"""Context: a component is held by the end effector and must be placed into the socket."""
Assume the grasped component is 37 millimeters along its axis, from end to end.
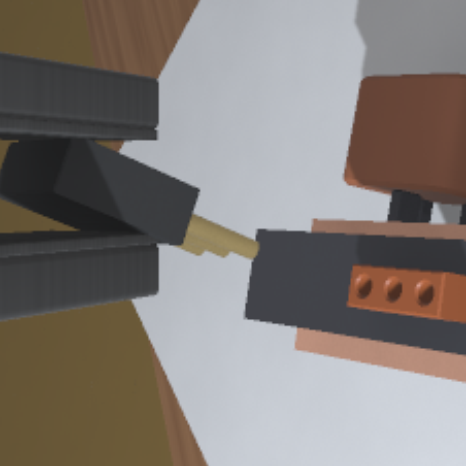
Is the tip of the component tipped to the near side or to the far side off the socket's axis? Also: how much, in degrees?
near side, 4 degrees

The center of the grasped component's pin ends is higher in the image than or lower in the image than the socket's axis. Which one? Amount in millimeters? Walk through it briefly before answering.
Tip at [226, 248], socket at [392, 289]
Gap along the axis ≈ 38.0 mm
Pushed straight in, it lands at [392, 280]
Its miss has a component of 9.3 px toward the top of the picture
Scale that way ≈ 5.46 px/mm
Offset = 9.3 / 5.46 = 1.7 mm
Final answer: higher, 1.7 mm

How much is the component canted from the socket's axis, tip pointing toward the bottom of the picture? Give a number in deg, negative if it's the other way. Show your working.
Tip at [226, 248]
30 mm back along its center line: [70, 182]
If it were straight, that would be at [65, 218]
The difference has a component of 36.5 px toward the top of the picture
At about 6.6 px/mm, that's 36.5 / 6.6 = 5.5 mm
Its rear end leans asin(5.5 / 30) = 11° that way, so its tip points toward the bottom of the picture
Final answer: 11
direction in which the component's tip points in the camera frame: [0.81, 0.36, 0.47]
